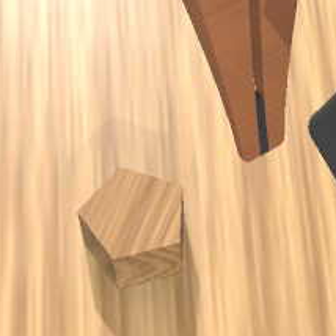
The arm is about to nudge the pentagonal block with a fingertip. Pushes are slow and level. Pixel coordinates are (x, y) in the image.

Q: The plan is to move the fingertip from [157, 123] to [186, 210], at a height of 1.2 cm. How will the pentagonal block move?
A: It slides, and turns clockwise by about 25° (seen from above).
